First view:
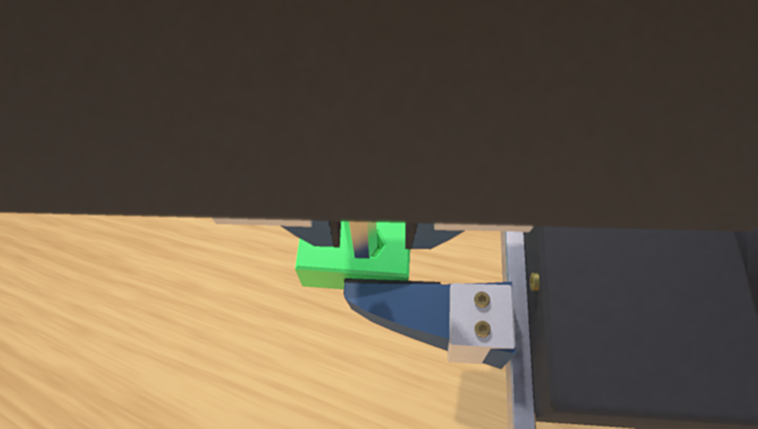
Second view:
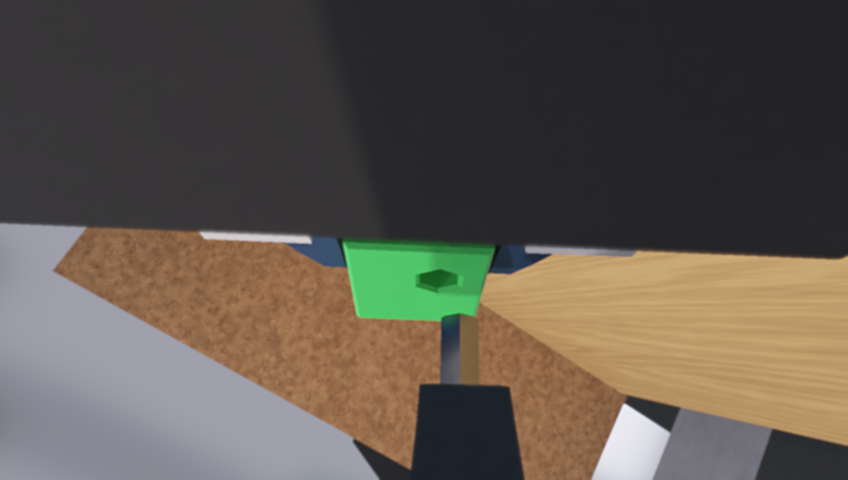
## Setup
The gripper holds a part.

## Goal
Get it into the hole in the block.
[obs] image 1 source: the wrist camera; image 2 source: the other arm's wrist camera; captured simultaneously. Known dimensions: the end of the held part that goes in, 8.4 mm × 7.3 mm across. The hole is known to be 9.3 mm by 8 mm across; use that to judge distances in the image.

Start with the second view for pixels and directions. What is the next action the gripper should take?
Turn the part 3° clockwise, as seen from its rear end. Move the part 4.2 mm to the left and 1.8 mm toward the viewer. Then guide it straight in.
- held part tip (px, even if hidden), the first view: (362, 247)
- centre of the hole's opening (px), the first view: (369, 243)
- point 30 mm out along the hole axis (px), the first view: (369, 198)
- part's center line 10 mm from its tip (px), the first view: (361, 233)
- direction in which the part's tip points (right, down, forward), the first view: [0.00, 0.42, 0.91]
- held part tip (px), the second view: (459, 319)
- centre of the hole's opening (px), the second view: (439, 281)
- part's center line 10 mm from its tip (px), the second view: (459, 368)
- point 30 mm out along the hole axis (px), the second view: (435, 434)
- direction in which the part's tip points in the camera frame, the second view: [0.03, -0.87, 0.49]
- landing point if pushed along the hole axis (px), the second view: (459, 286)
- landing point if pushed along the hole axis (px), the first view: (362, 256)
